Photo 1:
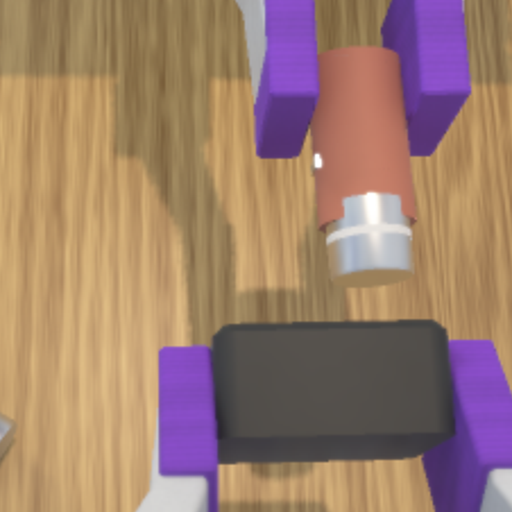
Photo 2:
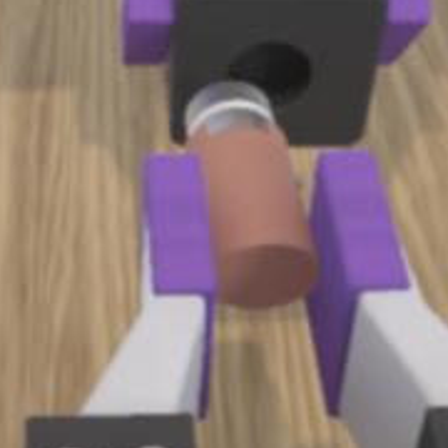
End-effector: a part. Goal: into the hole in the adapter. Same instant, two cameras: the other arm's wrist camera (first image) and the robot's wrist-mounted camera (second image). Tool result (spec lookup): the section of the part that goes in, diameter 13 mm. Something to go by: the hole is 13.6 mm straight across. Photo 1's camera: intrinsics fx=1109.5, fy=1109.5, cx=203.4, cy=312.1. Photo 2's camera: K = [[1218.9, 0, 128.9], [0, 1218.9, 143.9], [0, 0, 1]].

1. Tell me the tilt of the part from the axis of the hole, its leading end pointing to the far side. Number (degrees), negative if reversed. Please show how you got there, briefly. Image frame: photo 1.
Leading end at (372, 278)
30 mm back along its center line: (355, 95)
If it were straight, that would be at (360, 98)
The difference has a component of 3.3 px to the near side
At about 2.64 px/mm, that's 3.3 / 2.64 = 1.2 mm
Its tail end leans asin(1.2 / 30) = 2° that way, so its leading end points to the far side
So: 2
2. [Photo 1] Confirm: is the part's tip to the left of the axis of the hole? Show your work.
Leading end at (372, 278), hole at (325, 344)
Gap along the axis ≈ 10.1 mm
Pushed straight in, it lands at (376, 342)
Its miss has a component of 51.8 px right
Scale that way ≈ 6.64 px/mm
Offset = 51.8 / 6.64 = 7.8 mm
So: no
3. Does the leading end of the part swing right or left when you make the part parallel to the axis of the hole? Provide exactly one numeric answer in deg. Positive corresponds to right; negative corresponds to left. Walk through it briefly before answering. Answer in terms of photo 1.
Leading end at (372, 278)
30 mm back along its center line: (355, 95)
If it were straight, that would be at (360, 98)
The difference has a component of 5.2 px left
At about 6.32 px/mm, that's 5.2 / 6.32 = 0.8 mm
Its tail end leans asin(0.8 / 30) = 2° that way, so its leading end points right
So: -2
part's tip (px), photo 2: (227, 114)
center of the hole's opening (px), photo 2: (269, 77)
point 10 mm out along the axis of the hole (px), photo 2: (277, 116)
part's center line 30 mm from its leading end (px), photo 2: (256, 247)
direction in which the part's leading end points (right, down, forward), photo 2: [-0.07, -0.61, 0.79]
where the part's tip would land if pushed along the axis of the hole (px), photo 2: (221, 74)
